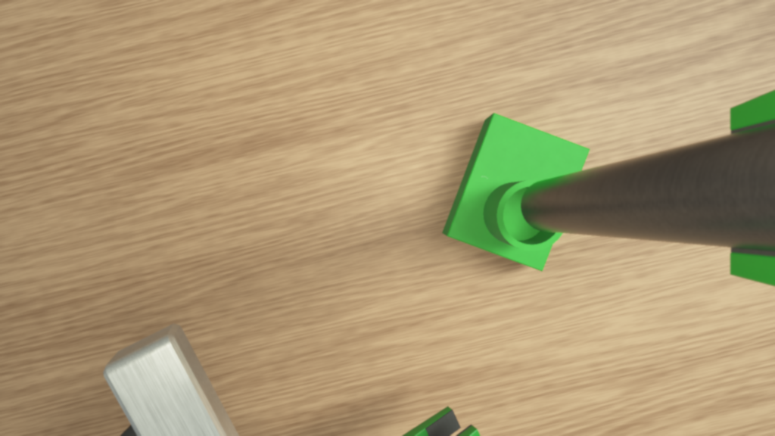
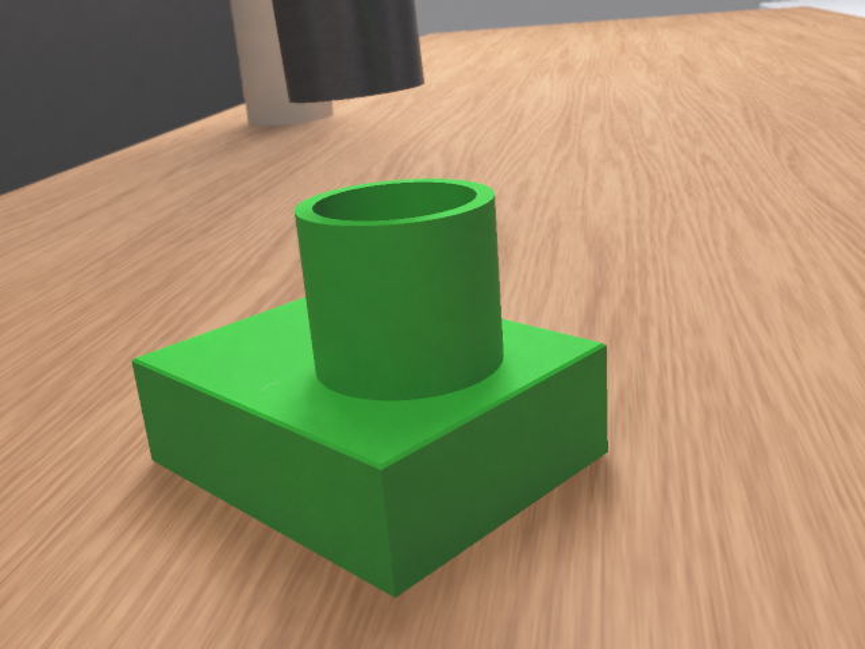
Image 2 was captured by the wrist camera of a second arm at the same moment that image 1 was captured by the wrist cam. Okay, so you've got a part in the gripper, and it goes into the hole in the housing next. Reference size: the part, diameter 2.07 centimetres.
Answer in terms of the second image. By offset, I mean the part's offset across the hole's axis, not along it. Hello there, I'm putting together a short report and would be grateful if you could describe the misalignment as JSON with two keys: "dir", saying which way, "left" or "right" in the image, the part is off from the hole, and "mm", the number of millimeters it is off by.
{"dir": "left", "mm": 4.1}
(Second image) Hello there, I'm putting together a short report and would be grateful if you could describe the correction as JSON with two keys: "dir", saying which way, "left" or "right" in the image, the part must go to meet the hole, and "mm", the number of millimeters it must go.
{"dir": "right", "mm": 4.1}
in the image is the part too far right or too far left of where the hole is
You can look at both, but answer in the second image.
too far left
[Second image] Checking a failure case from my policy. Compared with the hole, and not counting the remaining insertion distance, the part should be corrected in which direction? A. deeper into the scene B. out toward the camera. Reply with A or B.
B
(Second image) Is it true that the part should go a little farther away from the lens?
No
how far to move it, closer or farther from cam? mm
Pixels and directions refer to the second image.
closer, 2.2 mm
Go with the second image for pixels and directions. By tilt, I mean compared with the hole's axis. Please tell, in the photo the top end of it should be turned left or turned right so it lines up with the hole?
right
